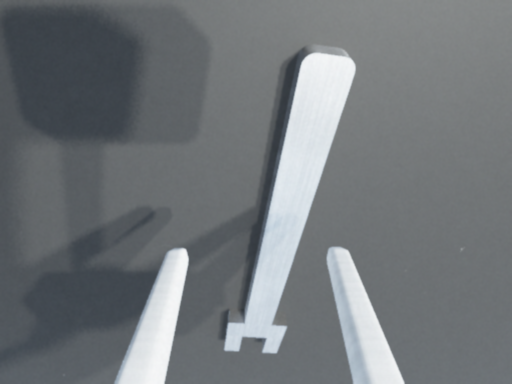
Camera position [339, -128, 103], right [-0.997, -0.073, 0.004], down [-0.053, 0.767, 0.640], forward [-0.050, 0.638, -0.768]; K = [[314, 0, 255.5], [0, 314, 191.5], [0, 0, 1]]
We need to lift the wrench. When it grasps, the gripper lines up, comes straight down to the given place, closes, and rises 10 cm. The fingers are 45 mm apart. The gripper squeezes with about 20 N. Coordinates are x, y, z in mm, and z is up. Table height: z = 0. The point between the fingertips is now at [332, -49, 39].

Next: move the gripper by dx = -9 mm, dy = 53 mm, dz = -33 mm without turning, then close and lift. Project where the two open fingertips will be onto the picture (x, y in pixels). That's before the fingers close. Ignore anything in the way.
[221, 270] and [310, 270]

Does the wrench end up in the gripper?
Yes
